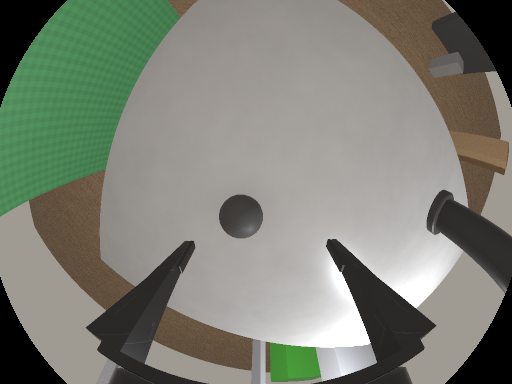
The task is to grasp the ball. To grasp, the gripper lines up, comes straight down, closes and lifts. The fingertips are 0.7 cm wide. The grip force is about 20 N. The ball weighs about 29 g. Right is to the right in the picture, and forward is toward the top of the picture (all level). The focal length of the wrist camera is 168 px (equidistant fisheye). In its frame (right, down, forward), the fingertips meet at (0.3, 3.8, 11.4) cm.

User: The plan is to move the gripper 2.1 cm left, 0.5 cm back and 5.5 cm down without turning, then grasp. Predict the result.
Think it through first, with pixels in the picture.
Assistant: Open fingertips: (194, 216) and (287, 216)
Their height above the table: 2.3 cm
Way in: clear.
The fingers overlap it by 2.2 cm from their tips.
Width at the pads: 4.4 cm
Once gripped, the pads press on it about 10° from head-on.
Weight: about 29 g
Center of mass: (241, 216), 0.1 cm horizontally from the middle of where it's gripped
The pads can hold that.
Answer: It's held firmly, and lifts cleanly.

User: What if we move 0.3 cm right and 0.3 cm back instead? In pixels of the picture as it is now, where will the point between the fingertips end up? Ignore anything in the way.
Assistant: (265, 249)

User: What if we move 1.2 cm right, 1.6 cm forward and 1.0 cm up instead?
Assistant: (280, 235)
